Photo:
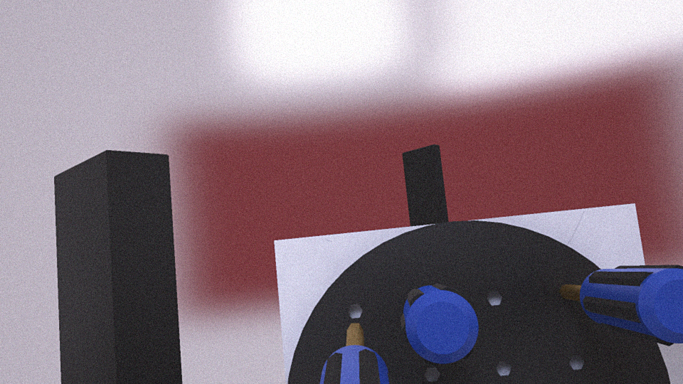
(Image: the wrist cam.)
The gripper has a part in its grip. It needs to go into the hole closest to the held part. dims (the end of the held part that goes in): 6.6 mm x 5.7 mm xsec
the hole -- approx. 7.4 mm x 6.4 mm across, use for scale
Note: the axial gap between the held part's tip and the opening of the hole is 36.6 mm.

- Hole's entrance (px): (354, 311)
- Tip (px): (355, 330)
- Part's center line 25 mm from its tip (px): (355, 346)
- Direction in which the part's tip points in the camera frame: [0.02, -0.01, 1.00]
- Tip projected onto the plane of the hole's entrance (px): (360, 322)
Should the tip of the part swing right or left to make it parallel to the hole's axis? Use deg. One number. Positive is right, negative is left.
4
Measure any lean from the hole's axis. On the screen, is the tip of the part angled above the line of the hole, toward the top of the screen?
Yes
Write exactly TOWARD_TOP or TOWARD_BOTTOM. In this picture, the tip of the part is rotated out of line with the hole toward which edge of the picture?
TOWARD_TOP
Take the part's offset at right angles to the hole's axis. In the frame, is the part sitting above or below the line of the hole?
Below
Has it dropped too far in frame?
Yes
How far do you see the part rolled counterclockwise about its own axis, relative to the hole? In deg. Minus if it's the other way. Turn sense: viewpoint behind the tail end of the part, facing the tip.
-6
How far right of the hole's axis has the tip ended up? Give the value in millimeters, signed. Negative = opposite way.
2.6
